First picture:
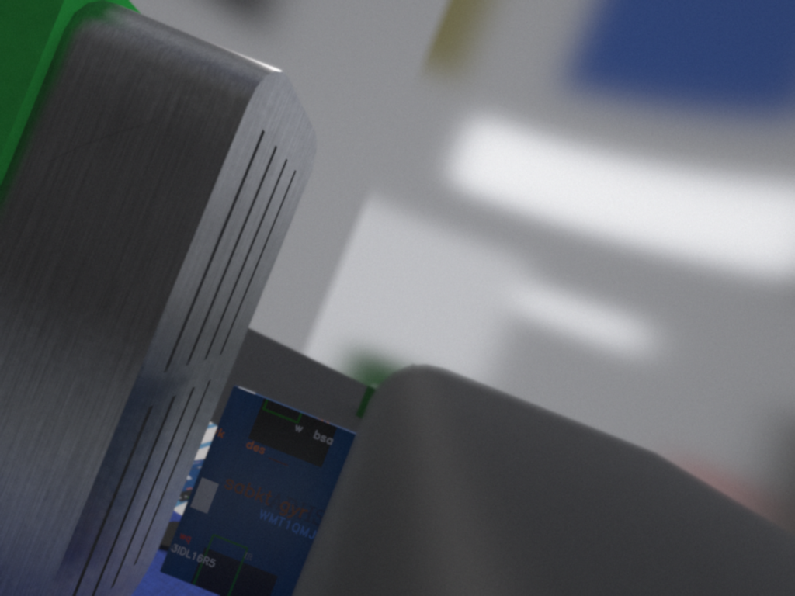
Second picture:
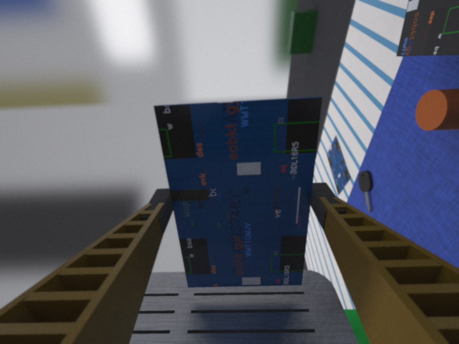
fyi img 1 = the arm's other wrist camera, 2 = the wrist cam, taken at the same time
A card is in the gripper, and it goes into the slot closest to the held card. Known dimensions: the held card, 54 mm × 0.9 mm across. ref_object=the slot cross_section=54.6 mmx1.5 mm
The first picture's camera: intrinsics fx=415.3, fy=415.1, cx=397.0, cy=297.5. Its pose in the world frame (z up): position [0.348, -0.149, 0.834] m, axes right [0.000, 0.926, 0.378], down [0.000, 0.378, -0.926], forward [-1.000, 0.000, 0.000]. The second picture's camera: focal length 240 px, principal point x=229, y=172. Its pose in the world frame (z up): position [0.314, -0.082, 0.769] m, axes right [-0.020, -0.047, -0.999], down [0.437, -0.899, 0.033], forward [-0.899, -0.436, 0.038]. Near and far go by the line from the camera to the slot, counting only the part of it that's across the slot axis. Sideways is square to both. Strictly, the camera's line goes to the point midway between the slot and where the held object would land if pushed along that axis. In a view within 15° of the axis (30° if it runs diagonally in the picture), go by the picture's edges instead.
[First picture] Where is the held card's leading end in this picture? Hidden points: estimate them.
x=197, y=477

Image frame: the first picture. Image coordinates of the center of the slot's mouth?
x=172, y=472

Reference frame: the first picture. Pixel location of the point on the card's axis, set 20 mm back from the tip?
x=265, y=505

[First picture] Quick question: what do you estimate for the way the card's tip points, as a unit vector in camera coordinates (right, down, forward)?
[-0.93, -0.37, 0.00]

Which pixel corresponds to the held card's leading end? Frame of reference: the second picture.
x=244, y=285

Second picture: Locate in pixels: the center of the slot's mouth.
x=248, y=293

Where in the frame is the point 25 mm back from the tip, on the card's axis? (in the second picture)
x=242, y=245

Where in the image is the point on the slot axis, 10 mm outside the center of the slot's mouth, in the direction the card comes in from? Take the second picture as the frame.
x=248, y=279

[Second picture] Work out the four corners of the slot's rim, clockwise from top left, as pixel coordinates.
x=195, y=293, x=301, y=291, x=302, y=294, x=195, y=295

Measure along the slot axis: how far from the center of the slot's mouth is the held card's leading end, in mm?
7.3 mm

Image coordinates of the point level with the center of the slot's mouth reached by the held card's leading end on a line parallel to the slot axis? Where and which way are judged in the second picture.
x=244, y=296

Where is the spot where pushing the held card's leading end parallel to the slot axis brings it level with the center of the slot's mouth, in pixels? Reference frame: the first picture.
x=172, y=467

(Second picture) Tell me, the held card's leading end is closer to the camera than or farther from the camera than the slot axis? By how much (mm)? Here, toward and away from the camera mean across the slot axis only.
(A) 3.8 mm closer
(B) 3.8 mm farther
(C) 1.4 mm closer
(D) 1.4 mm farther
C

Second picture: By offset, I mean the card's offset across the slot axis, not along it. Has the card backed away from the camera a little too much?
No

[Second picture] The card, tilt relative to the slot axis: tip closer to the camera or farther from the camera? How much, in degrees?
0.0 degrees

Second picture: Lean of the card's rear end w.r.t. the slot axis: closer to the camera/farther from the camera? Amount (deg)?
0.0 degrees

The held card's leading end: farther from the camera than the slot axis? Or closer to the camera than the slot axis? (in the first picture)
Closer

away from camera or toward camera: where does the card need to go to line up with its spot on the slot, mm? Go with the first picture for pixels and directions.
away from camera, 2.1 mm
